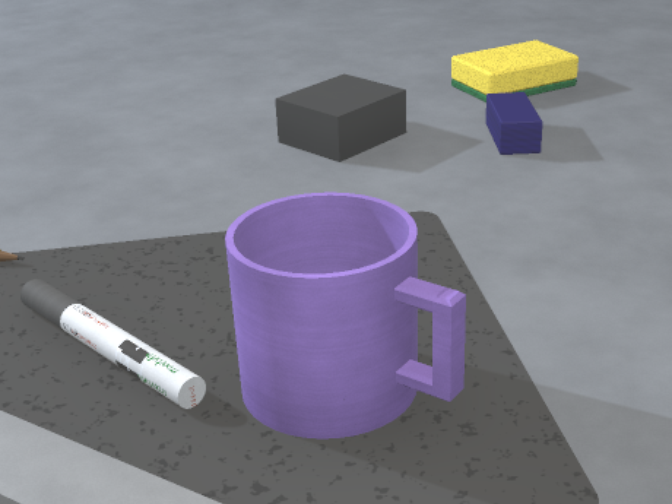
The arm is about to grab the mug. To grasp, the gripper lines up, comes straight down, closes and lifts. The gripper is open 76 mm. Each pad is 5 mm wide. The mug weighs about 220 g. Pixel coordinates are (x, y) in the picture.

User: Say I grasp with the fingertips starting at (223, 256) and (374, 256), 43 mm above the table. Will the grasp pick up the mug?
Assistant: No
